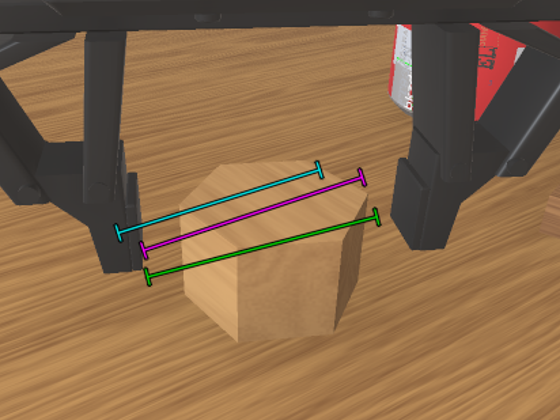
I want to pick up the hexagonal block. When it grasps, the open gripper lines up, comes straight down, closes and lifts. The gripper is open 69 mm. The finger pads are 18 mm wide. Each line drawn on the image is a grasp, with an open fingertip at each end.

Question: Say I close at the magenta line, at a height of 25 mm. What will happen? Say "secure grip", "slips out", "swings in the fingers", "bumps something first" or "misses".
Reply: secure grip
